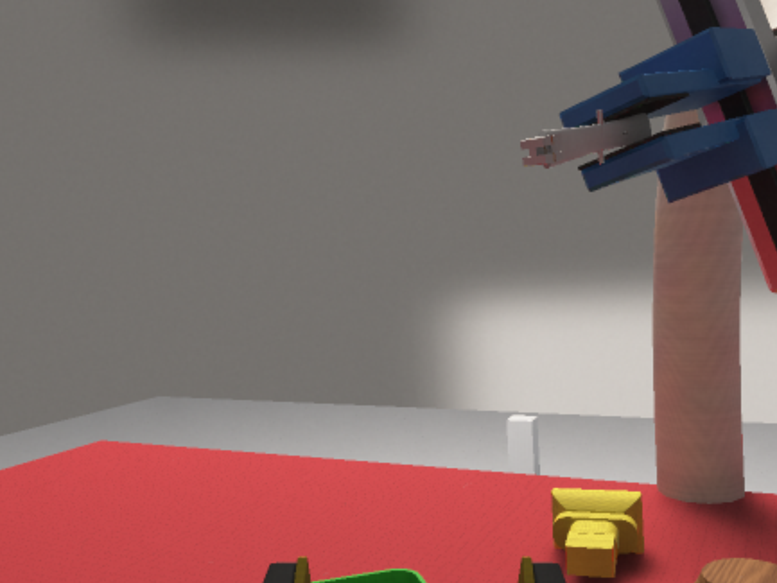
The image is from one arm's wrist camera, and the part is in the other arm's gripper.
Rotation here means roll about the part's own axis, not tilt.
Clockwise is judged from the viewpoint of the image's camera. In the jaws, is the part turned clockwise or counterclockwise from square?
clockwise
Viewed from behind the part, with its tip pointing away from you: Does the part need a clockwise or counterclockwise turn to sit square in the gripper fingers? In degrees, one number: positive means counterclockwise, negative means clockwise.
-15
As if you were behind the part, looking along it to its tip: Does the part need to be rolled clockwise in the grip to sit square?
yes
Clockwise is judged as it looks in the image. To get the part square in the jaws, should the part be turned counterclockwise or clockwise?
counterclockwise
